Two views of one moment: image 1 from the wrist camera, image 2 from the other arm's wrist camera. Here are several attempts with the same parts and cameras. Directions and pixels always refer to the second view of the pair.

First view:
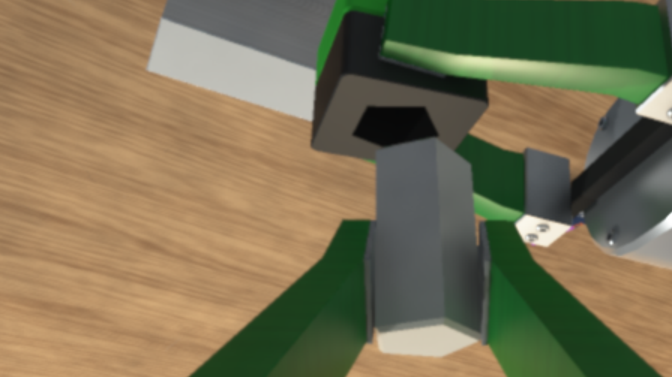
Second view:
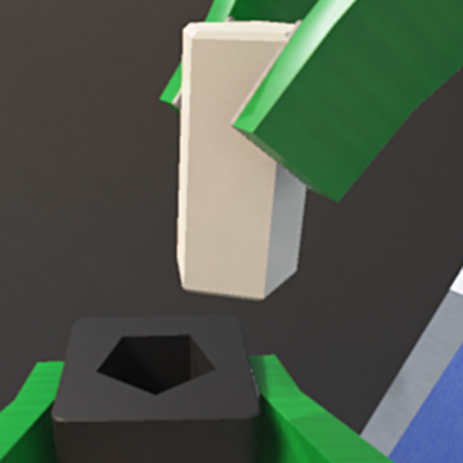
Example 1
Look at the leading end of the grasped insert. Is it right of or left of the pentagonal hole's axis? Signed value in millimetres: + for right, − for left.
15.0

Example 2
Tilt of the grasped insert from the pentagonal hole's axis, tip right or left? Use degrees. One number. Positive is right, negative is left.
-2

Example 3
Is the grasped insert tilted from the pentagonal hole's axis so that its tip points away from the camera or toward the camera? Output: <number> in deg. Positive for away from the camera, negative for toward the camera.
0

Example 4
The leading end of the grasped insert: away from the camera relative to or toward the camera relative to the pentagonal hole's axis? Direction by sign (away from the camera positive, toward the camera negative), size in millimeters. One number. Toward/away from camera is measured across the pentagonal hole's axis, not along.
-0.3

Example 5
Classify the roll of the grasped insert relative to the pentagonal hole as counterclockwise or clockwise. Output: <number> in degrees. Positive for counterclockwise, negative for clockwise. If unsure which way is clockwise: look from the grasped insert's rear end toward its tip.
21

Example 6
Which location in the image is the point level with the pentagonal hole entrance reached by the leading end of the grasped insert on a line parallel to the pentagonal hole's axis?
[229, 360]

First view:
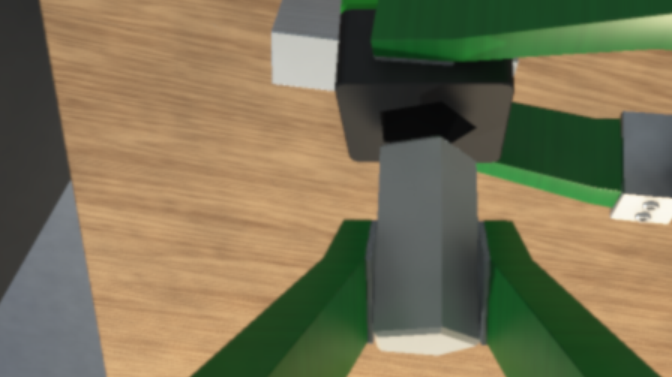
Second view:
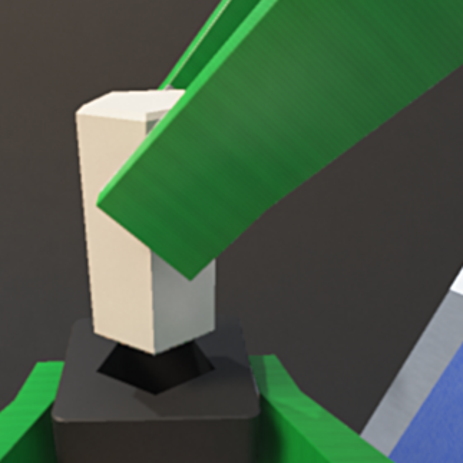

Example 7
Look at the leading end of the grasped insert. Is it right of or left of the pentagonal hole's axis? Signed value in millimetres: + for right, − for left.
0.0

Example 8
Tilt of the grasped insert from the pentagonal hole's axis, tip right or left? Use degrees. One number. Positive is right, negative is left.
0

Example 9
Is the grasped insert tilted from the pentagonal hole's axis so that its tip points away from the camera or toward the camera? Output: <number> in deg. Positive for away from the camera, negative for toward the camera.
0

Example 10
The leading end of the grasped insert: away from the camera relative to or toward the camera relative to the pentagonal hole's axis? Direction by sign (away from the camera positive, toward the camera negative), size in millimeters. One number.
0.0

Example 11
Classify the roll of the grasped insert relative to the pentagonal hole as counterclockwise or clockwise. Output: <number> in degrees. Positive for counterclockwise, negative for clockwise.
0

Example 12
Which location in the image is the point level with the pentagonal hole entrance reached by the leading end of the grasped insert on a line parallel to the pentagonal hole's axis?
[155, 360]

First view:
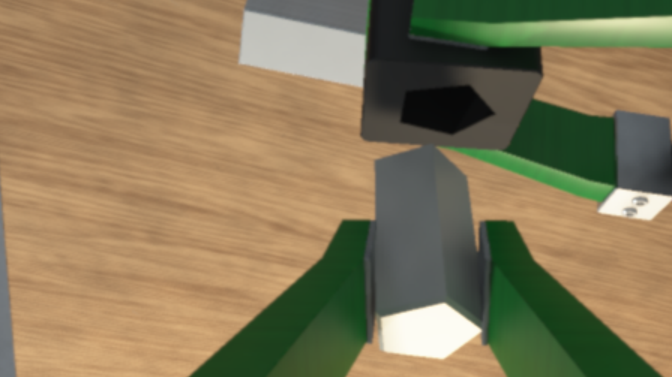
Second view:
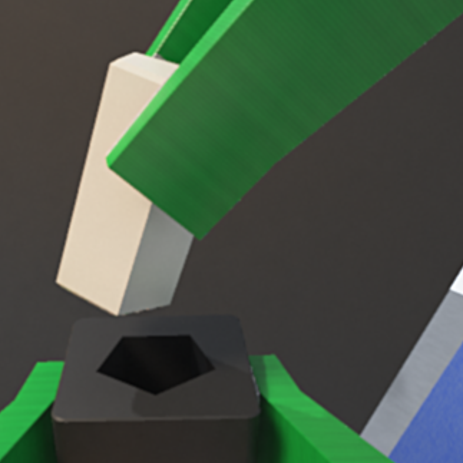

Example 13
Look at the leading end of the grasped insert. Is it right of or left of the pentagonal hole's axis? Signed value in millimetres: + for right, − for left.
-8.1

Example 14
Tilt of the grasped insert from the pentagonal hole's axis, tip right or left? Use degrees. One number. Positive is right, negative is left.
-18

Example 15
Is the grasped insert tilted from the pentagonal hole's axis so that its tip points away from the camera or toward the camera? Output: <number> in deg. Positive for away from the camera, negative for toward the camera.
2

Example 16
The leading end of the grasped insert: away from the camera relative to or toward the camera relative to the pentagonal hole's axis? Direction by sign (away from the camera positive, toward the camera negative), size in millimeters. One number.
6.1

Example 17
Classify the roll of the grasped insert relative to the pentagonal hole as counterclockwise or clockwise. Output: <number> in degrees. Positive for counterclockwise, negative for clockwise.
8

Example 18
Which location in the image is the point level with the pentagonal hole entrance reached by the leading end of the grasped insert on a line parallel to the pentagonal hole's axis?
[115, 347]
